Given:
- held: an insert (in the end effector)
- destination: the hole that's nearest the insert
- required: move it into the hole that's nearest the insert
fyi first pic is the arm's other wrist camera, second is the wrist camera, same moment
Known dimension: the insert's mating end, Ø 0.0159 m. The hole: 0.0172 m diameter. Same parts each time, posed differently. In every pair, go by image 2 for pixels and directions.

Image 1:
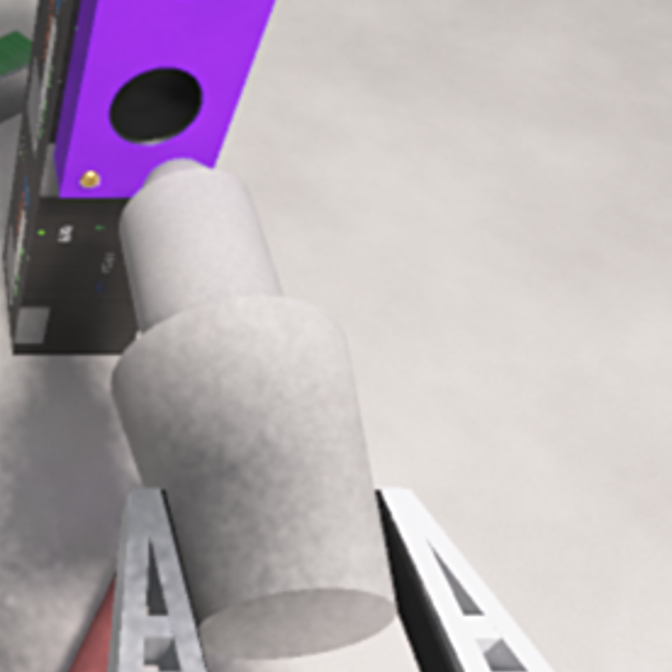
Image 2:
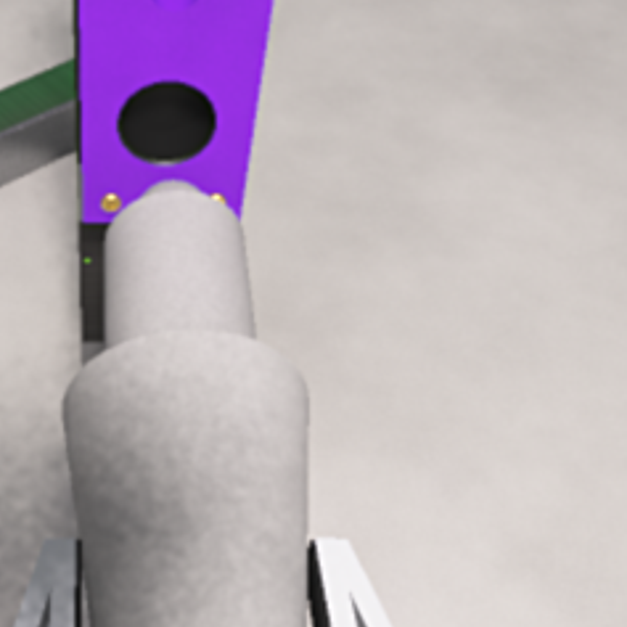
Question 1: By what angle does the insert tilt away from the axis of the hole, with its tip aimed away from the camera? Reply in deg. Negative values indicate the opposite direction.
-0.1

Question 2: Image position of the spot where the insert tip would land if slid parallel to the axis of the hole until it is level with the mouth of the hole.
x=166, y=126

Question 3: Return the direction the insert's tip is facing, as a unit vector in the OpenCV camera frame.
[0.00, -0.82, 0.58]

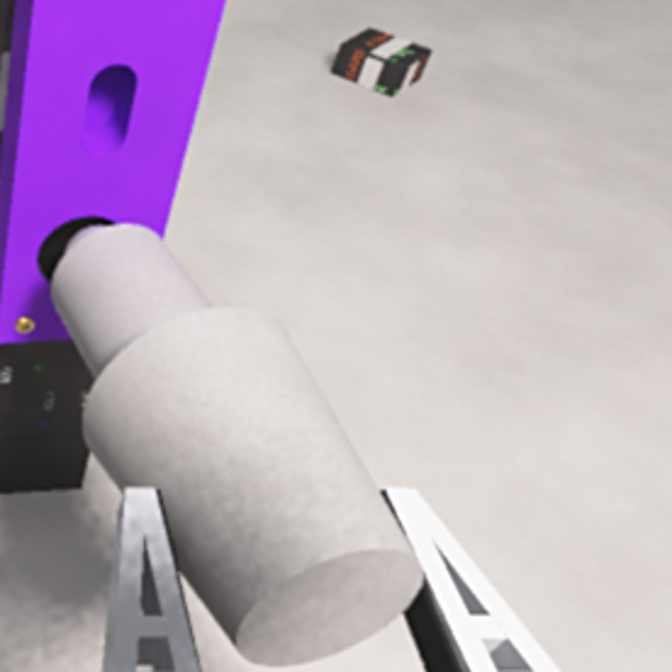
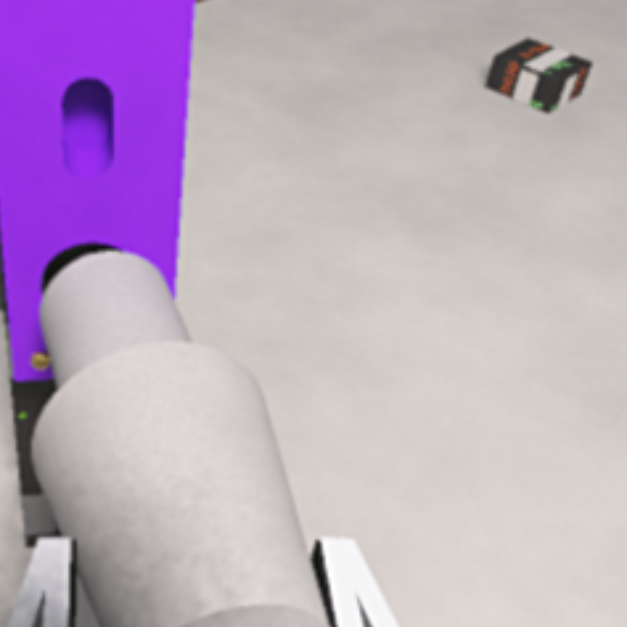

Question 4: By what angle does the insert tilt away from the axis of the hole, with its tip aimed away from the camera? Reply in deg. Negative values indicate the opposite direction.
+4.0

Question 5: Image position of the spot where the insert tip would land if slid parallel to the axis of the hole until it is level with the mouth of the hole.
x=93, y=268

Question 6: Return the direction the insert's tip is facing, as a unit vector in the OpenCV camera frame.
[-0.19, -0.66, 0.73]
